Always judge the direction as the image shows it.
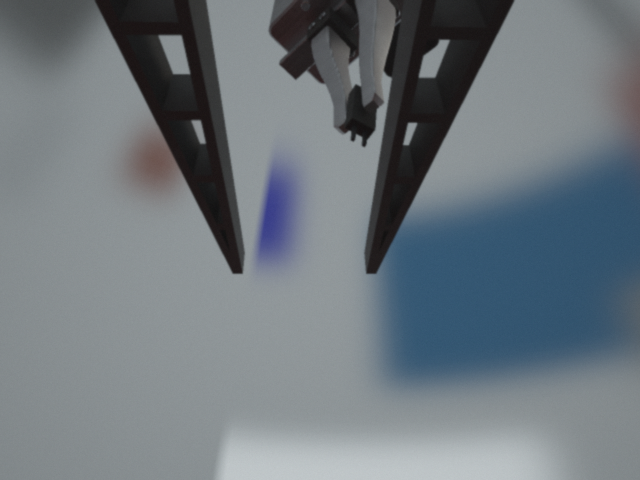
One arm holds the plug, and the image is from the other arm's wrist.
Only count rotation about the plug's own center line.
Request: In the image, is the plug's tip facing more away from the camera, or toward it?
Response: toward
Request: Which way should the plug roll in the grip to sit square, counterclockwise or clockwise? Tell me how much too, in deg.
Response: clockwise, 18.1°
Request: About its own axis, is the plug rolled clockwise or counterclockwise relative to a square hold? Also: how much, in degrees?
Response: counterclockwise, 18.1°
